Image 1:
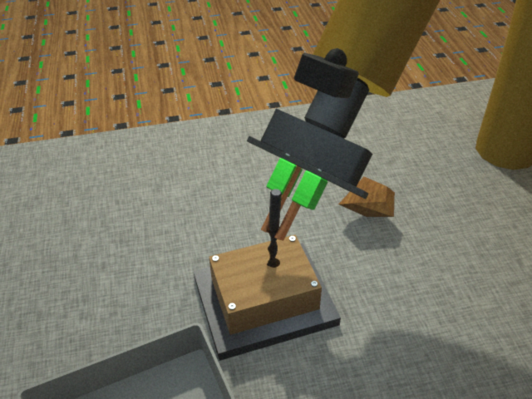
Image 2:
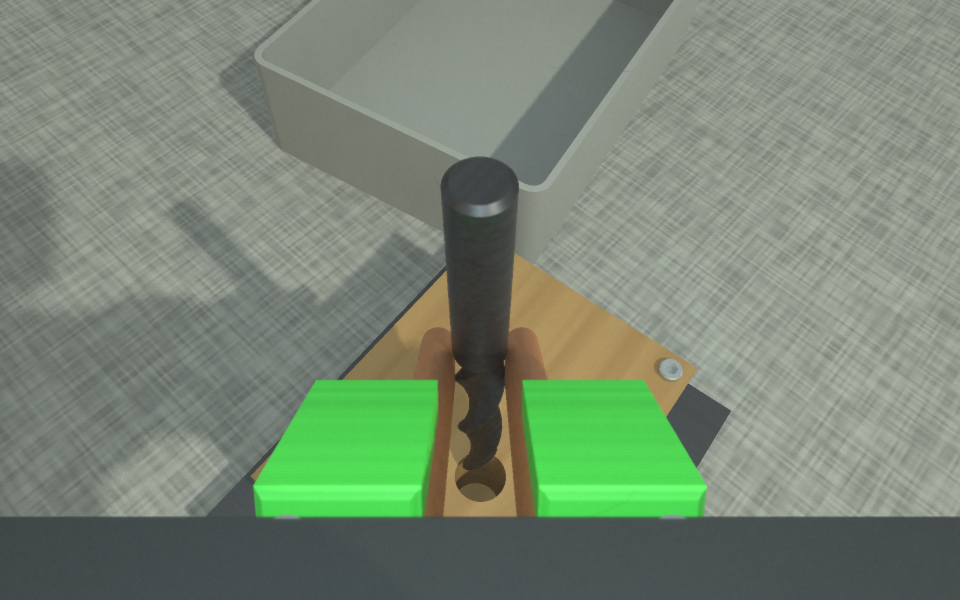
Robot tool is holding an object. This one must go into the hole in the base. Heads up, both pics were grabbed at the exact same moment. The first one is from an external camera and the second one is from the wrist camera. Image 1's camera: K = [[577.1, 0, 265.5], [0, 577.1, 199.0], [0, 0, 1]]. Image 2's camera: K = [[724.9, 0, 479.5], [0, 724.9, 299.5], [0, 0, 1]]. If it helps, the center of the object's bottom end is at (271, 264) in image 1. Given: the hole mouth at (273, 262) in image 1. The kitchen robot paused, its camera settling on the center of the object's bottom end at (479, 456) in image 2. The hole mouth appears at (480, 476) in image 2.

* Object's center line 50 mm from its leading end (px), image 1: (273, 230)
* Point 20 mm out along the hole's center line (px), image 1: (273, 249)
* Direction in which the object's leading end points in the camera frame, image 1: [-0.03, 0.70, 0.72]
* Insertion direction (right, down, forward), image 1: [0.01, 0.72, 0.70]
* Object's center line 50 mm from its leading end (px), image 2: (479, 363)
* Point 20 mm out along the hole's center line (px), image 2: (485, 447)
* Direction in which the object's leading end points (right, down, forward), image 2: [0.00, 0.52, 0.85]
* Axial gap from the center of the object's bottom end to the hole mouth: 1.3 mm
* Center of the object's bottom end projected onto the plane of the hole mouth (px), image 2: (479, 458)
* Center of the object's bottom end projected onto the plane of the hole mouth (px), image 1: (271, 265)
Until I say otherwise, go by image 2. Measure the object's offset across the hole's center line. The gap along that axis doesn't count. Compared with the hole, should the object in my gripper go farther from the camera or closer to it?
It should go closer to the camera.
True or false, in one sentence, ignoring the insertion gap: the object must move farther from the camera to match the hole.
False, it must not move farther from the camera.
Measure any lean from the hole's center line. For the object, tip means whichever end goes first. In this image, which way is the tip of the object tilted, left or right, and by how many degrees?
Right, 3 degrees
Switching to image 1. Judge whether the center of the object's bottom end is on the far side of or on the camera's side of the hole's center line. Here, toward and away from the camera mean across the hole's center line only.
Camera's side
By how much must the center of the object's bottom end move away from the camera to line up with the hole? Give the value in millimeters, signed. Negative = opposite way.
3.7
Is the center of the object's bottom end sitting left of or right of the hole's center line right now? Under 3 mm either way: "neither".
neither
